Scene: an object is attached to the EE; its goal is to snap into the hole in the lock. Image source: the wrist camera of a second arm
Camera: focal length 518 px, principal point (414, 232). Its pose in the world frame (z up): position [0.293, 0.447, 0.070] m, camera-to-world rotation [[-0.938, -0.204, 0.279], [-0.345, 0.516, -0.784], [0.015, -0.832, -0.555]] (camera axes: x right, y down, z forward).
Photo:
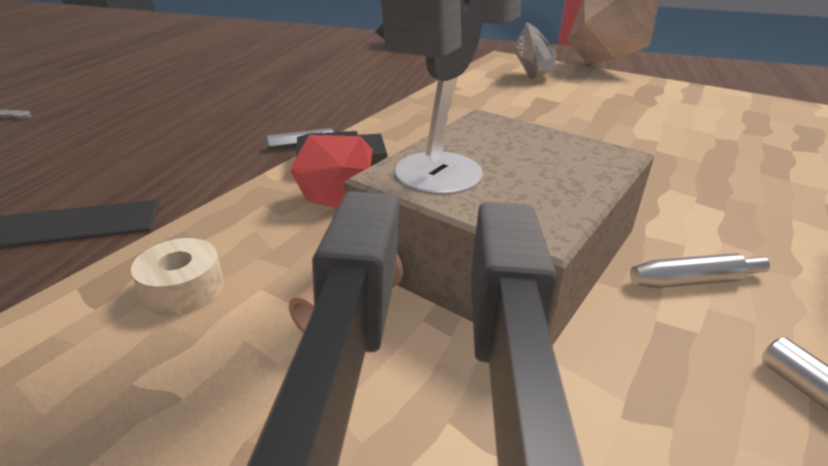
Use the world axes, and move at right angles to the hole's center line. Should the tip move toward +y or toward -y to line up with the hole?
-y

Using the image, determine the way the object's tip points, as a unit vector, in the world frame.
[0.12, 0.04, -0.99]

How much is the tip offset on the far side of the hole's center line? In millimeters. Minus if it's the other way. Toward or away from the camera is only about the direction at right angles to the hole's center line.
-4.1

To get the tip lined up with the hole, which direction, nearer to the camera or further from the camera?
further

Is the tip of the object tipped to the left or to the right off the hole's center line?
left

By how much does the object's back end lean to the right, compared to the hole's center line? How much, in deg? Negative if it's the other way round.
7.2

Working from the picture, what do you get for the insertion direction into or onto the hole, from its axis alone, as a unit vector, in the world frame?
[0.00, 0.00, -1.00]

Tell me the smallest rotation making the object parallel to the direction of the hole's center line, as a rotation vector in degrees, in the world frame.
[-2, 7, 0]
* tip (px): (433, 159)
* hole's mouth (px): (438, 169)
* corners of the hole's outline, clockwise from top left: (427, 173), (443, 163), (449, 165), (433, 175)
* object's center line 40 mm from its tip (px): (457, 29)
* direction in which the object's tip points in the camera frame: [-0.14, 0.82, 0.55]
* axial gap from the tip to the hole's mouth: 5.5 mm
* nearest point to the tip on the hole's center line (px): (439, 154)
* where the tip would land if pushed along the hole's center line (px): (433, 175)
